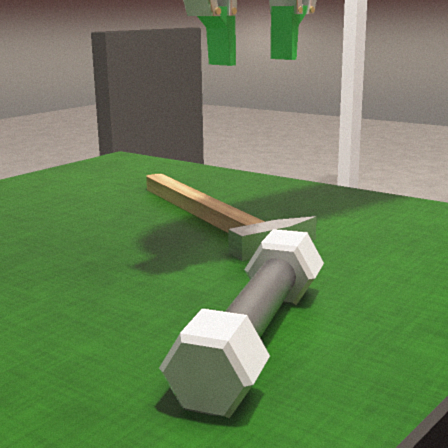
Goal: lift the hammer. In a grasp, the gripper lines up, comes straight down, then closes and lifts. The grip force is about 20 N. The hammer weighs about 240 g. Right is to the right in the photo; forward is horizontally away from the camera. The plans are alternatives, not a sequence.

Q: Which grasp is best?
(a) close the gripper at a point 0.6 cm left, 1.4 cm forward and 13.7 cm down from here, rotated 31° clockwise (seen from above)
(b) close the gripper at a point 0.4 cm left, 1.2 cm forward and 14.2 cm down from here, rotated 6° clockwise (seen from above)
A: (b)

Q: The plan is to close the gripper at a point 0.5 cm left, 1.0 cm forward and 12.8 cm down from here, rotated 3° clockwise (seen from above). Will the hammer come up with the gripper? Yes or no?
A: No

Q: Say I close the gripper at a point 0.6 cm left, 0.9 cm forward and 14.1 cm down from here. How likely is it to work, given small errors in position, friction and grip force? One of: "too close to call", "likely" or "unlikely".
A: likely

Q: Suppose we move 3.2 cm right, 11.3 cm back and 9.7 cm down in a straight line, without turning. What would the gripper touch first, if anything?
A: Nothing

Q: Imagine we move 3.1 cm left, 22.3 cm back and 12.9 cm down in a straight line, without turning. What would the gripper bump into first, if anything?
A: The dumbbell

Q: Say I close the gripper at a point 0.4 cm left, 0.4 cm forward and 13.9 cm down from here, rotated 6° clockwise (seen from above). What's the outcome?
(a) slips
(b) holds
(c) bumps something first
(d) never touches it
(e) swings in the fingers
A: c
